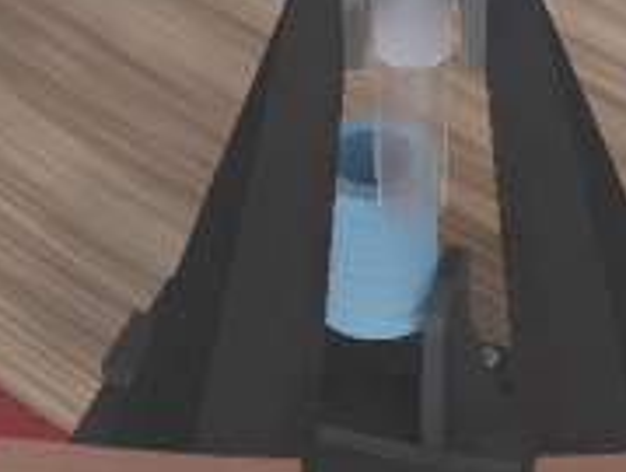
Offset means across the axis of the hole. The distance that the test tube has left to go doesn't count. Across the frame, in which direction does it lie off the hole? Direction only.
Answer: right
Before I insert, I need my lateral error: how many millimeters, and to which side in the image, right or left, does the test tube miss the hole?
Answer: 5.7 mm, right
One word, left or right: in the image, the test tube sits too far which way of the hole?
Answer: right
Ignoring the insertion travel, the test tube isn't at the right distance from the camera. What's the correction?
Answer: Move it farther from the camera.
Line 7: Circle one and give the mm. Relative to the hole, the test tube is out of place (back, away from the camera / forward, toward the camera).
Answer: Forward, toward the camera, 12.3 mm
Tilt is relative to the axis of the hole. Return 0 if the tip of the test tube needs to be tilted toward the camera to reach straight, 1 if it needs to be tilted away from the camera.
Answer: 0
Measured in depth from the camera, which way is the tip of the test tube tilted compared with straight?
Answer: Away from the camera
